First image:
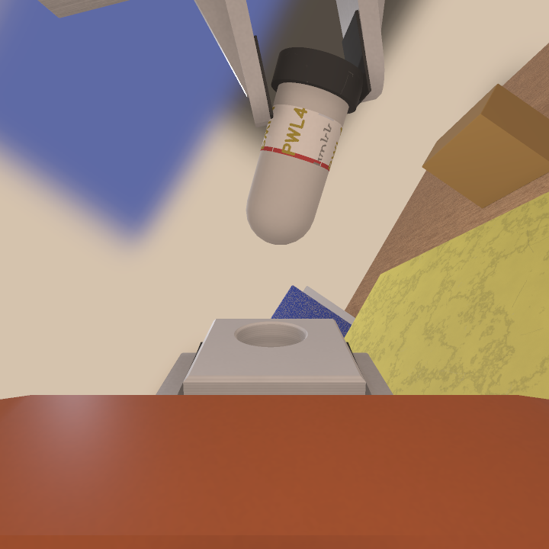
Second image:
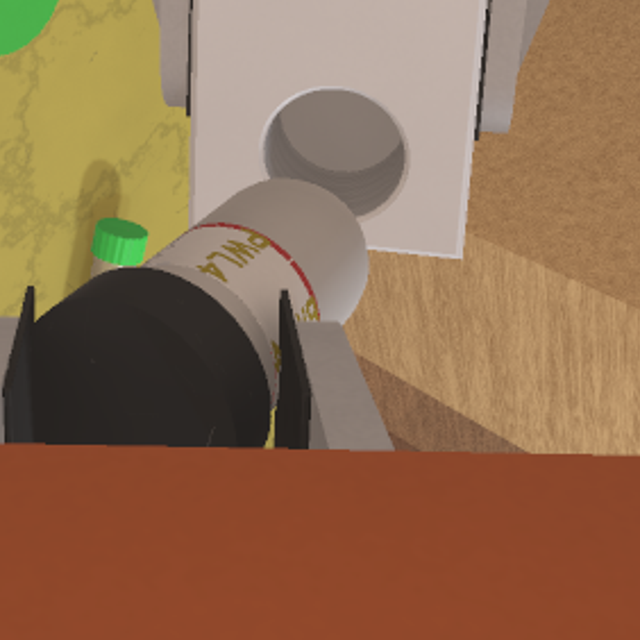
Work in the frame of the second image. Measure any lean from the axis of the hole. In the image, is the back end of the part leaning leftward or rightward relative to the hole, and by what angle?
Leftward, 16°
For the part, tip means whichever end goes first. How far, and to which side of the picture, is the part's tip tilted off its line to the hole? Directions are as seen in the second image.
16° to the right
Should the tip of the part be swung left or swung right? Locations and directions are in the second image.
It should be swung left.
